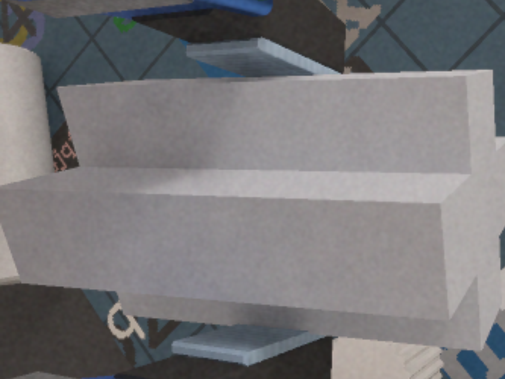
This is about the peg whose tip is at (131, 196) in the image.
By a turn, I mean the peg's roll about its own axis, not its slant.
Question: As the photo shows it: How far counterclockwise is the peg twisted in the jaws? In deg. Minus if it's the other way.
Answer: 19
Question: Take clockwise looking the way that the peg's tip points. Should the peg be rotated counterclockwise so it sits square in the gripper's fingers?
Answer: no
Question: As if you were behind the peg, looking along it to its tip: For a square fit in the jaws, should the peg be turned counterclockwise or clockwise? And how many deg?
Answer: clockwise, 19 degrees
